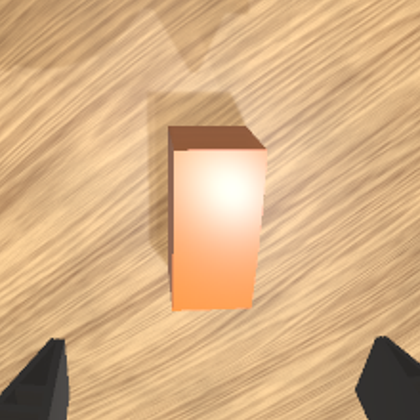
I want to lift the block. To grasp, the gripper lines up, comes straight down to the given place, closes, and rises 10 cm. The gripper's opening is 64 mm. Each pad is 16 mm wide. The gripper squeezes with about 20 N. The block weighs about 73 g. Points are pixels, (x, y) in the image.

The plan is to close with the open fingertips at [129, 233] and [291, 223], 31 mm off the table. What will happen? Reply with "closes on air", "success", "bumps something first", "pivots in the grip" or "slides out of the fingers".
success
